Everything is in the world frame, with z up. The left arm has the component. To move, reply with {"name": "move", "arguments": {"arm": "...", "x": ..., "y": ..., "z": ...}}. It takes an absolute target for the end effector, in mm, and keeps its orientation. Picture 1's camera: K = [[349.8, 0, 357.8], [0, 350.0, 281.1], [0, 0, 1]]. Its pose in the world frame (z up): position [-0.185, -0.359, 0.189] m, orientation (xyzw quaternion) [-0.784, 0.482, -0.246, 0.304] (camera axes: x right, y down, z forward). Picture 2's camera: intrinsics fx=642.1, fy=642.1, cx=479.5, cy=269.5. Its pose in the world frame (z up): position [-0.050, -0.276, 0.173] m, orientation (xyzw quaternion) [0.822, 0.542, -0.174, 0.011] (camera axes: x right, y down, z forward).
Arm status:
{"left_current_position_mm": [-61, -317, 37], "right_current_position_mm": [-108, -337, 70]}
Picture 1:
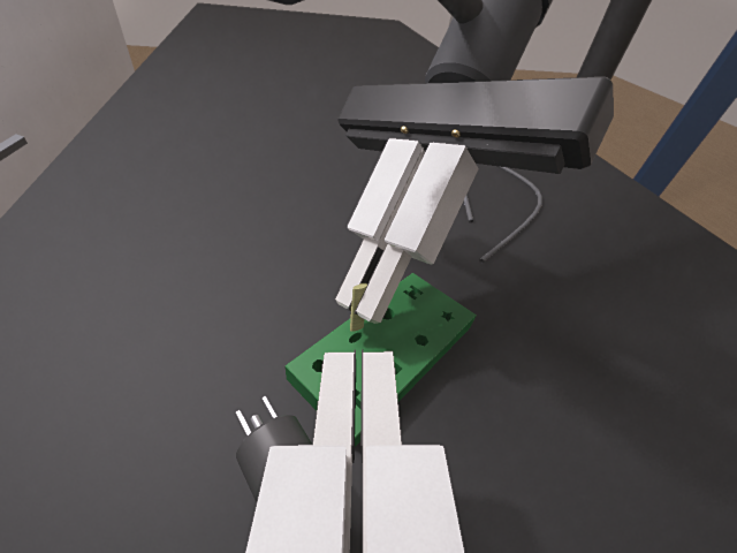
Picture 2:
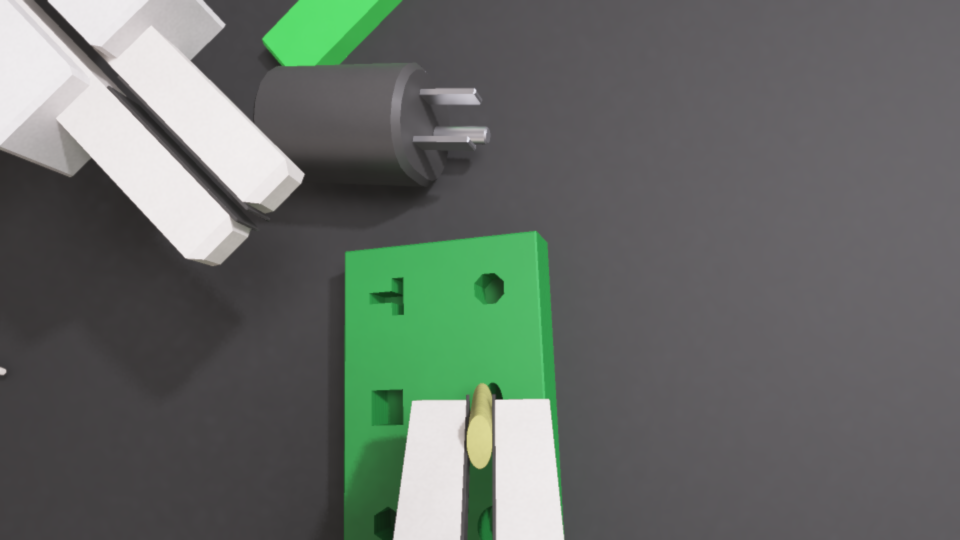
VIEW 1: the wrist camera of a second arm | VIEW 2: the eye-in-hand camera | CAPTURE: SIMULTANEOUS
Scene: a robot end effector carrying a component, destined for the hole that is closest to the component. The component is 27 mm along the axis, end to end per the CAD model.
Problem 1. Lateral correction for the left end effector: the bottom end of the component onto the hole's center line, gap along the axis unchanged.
{"name": "move", "arguments": {"arm": "left", "x": -61, "y": -317, "z": 37}}
